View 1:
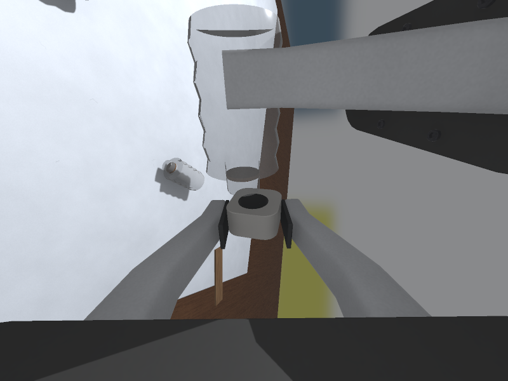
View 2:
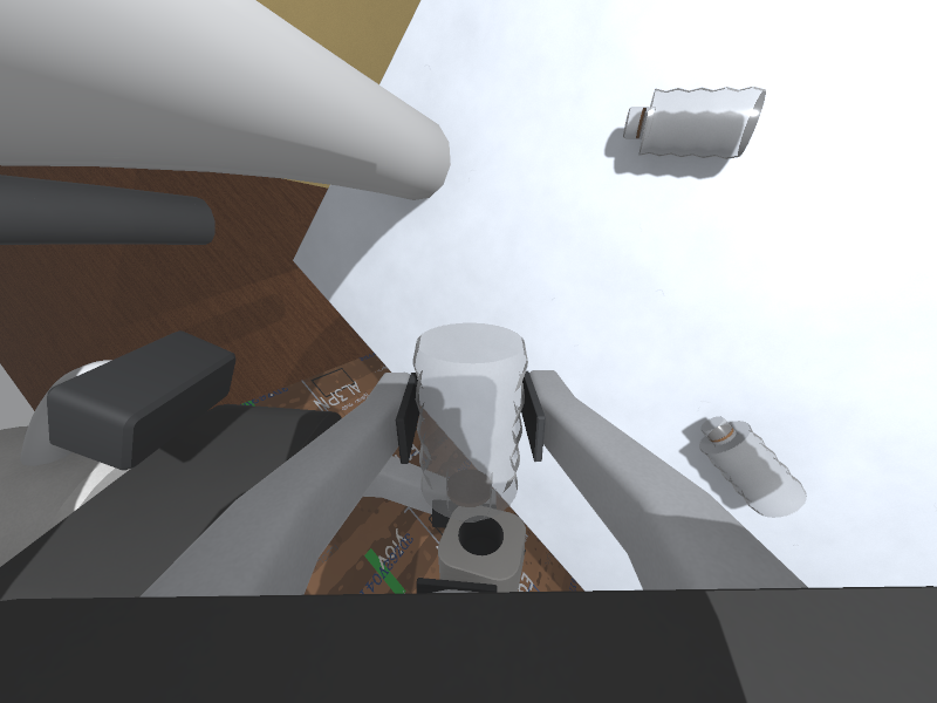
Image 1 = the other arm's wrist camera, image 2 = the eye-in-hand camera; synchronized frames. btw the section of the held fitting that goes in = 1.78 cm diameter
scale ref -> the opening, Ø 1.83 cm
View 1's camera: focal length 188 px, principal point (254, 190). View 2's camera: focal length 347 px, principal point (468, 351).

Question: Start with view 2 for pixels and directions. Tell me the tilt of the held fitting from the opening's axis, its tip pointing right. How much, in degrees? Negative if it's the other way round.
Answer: -1

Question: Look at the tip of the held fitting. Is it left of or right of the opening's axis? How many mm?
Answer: Left, 4.6 mm

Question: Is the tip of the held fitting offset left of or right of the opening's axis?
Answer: Left

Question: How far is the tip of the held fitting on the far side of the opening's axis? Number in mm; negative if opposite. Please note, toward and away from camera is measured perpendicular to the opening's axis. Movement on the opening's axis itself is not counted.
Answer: 5.2

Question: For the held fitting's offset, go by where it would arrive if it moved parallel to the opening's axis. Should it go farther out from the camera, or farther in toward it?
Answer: Farther in toward the camera, 5.2 mm.
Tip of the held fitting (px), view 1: (243, 189)
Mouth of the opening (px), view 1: (253, 200)
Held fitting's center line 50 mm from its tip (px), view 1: (238, 86)
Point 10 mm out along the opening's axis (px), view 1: (252, 185)
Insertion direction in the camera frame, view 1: [0.03, 0.89, 0.46]
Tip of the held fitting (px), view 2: (469, 504)
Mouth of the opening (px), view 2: (480, 534)
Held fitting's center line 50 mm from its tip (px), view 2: (470, 397)
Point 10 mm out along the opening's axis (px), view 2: (480, 516)
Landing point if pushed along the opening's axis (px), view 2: (469, 523)
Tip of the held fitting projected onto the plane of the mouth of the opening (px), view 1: (244, 205)

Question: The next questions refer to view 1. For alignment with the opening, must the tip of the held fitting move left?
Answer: No

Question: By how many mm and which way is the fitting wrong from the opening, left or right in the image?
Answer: 5.2 mm left
